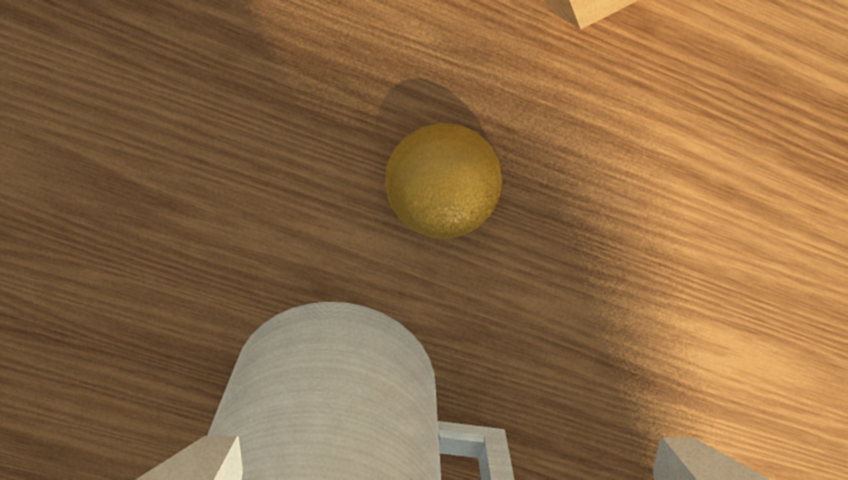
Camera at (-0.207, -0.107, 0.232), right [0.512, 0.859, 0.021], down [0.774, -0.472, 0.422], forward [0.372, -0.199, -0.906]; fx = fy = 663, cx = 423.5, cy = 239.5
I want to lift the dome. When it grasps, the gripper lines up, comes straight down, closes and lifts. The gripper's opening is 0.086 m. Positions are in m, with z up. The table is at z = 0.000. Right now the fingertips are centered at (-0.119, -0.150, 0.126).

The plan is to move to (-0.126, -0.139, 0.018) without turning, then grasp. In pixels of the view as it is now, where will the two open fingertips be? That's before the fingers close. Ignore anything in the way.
(328, 203) and (575, 206)

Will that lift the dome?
No

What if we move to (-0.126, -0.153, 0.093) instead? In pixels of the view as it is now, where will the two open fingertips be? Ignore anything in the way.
(244, 342) and (589, 345)

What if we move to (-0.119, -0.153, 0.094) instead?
(259, 366) and (601, 368)

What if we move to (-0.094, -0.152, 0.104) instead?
(318, 456) and (658, 457)

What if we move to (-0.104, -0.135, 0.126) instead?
(343, 470) and (749, 471)
